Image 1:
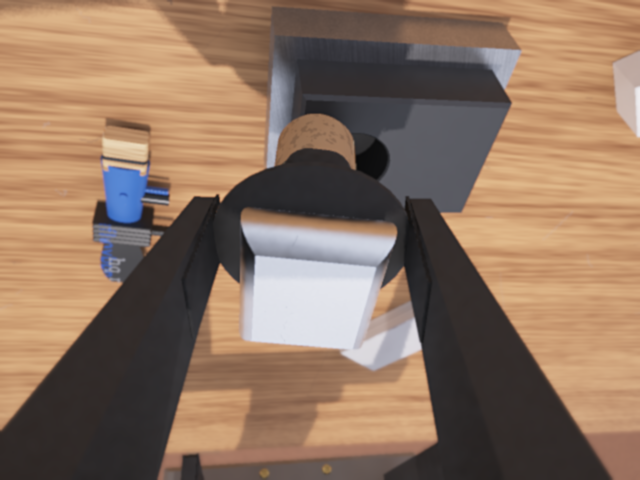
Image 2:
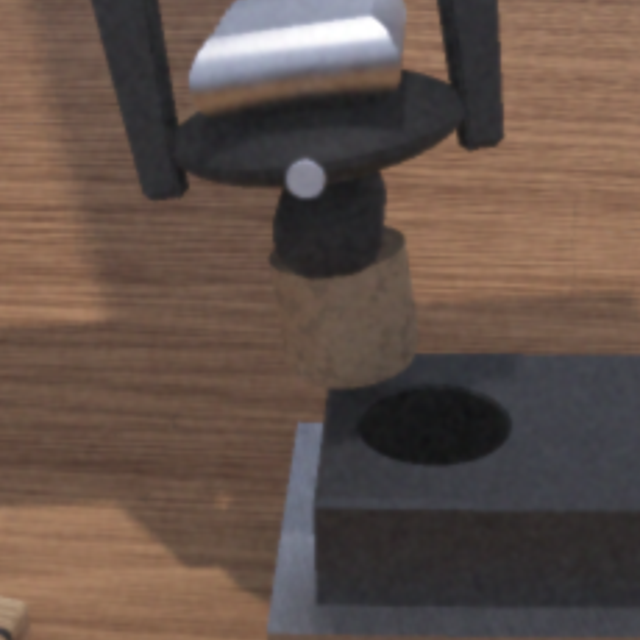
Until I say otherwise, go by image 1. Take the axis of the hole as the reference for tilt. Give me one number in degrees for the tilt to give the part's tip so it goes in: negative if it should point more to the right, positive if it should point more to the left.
+7°

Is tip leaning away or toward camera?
away

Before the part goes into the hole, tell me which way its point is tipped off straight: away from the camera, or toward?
Away

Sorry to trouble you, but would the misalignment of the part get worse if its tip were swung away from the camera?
Yes

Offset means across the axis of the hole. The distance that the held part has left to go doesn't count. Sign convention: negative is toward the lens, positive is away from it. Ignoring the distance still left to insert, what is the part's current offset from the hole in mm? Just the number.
-16

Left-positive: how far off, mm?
10 mm

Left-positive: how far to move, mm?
-10 mm

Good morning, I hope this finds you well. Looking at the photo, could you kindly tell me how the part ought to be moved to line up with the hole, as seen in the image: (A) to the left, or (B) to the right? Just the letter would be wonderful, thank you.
B
